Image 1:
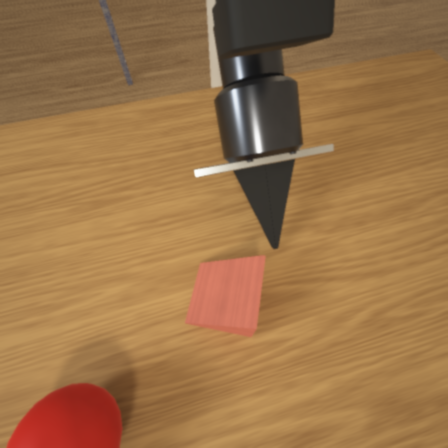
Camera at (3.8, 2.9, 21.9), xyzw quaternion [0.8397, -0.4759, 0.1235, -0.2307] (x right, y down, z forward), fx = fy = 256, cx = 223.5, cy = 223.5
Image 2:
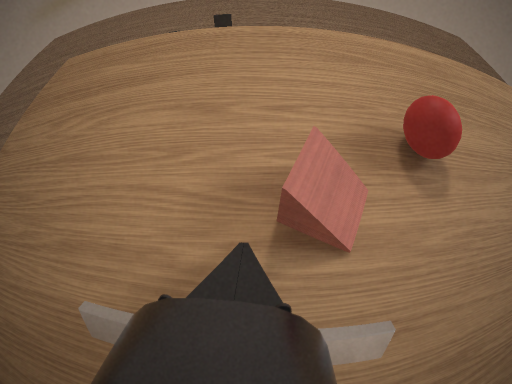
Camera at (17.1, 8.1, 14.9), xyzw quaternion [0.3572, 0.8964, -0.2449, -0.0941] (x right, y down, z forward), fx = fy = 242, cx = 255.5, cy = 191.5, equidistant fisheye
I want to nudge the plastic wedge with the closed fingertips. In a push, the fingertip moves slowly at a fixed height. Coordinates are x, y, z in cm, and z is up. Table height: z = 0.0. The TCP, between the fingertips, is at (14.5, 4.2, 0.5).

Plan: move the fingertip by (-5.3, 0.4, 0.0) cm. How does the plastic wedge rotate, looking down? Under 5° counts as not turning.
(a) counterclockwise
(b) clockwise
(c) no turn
b
